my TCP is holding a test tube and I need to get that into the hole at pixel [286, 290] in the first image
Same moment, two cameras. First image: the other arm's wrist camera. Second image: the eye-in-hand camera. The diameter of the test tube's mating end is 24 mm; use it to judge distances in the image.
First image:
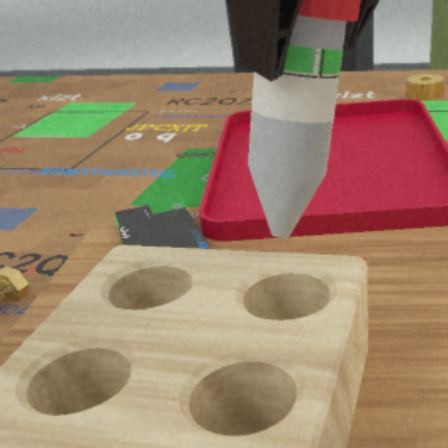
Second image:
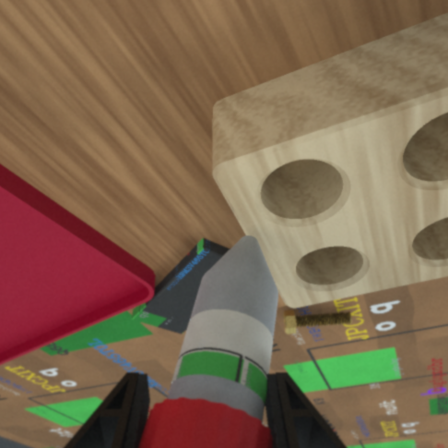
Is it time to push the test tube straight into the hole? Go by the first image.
No. Tilt the test tube's rear end 11.2° left and 5.8° towards the camera, pivoting on its tip. Move the test tube 22 mm towards the camera. Then push it straight in.
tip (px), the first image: x=280, y=234
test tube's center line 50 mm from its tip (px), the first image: x=297, y=67
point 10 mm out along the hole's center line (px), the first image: x=283, y=261
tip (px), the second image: x=249, y=241
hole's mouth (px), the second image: x=302, y=195
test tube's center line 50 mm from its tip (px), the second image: x=221, y=376
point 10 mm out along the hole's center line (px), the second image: x=306, y=218
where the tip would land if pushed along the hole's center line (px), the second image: x=248, y=224
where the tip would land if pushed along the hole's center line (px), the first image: x=282, y=255
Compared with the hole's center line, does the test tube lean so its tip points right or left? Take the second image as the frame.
right
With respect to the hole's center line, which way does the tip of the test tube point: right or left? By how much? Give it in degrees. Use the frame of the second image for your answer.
right, 10.5°
